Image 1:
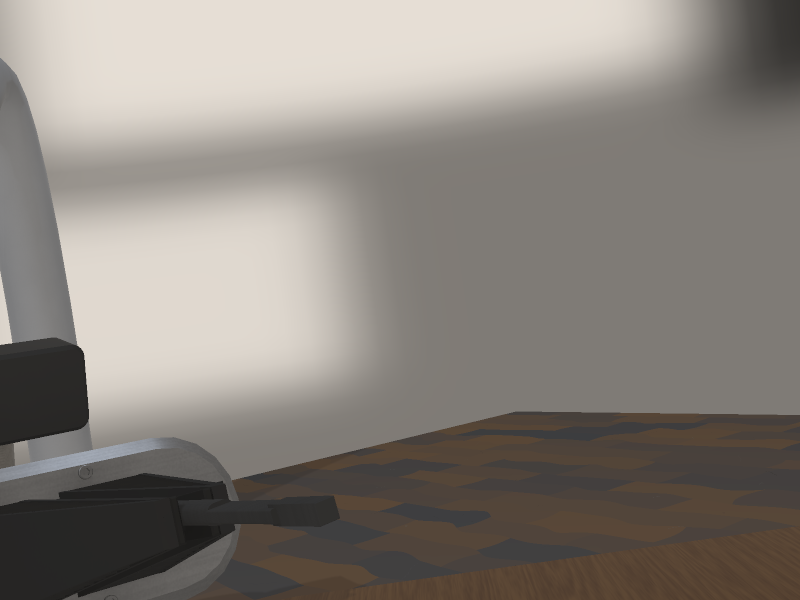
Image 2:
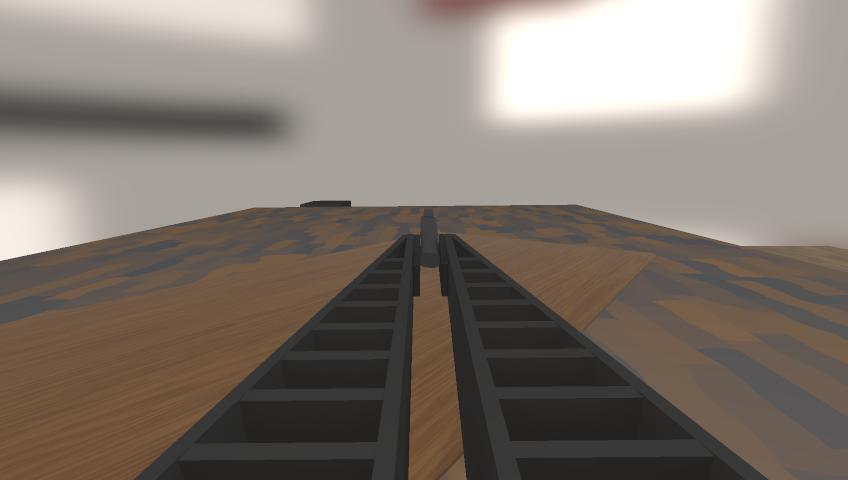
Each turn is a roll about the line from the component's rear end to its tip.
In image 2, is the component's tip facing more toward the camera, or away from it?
Away
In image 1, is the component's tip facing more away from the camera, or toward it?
Toward
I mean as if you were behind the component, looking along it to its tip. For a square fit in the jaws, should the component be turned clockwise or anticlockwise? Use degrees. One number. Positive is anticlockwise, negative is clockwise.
+6
